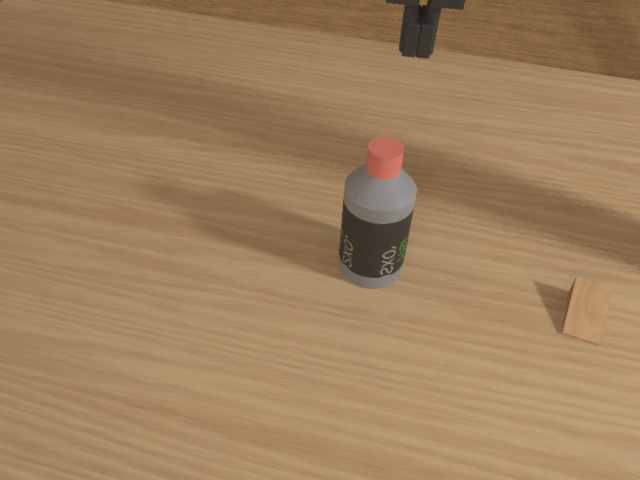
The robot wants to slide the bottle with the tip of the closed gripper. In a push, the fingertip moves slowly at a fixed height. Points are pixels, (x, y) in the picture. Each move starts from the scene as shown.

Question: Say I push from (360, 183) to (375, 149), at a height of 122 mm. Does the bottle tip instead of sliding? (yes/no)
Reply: yes

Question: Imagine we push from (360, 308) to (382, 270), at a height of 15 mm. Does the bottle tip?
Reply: No.
